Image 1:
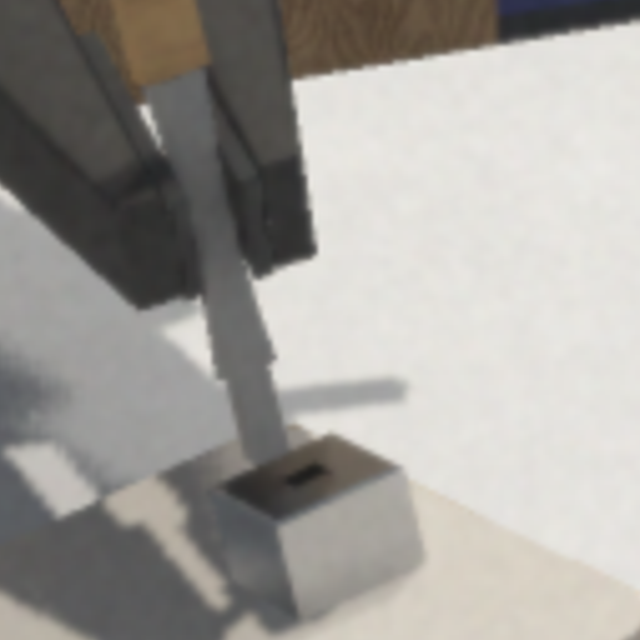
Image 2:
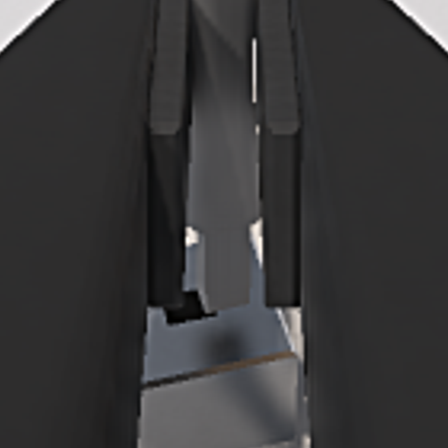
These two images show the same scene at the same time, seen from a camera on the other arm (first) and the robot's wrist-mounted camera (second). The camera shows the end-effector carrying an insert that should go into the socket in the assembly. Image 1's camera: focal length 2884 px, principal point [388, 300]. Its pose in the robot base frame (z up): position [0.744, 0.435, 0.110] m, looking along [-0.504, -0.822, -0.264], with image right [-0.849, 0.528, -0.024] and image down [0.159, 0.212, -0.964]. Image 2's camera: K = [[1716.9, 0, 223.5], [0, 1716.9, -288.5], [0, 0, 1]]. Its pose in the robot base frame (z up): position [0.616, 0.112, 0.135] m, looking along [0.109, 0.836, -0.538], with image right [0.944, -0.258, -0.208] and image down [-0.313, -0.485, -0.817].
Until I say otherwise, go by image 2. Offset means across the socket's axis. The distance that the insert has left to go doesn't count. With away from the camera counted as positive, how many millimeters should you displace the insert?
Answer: 1.4 mm

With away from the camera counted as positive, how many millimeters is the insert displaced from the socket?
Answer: -1.4 mm
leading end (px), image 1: [268, 456]
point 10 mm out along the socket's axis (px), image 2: [187, 218]

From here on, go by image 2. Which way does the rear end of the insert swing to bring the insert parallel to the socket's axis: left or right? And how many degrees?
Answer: 0.0°
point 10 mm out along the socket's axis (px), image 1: [282, 382]

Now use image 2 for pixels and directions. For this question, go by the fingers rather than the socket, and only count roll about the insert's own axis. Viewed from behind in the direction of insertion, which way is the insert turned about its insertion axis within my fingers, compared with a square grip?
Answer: Anticlockwise
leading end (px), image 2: [223, 297]
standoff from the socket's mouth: 2.6 mm
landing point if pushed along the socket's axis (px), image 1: [274, 479]

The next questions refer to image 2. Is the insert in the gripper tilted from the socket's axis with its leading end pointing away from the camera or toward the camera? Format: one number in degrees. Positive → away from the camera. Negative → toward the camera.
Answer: 0.0
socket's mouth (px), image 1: [305, 475]
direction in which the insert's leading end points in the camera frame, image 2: [0.00, 0.86, 0.50]
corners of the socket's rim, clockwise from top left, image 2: [159, 296], [209, 286], [218, 315], [168, 326]
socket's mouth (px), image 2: [188, 305]
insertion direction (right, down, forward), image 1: [0.21, 0.91, 0.37]
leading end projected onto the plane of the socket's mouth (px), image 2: [223, 319]
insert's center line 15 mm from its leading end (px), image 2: [223, 159]

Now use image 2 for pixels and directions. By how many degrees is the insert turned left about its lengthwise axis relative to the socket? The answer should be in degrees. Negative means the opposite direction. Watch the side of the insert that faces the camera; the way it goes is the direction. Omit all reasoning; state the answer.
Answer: -1.1
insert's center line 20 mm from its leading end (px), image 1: [220, 267]
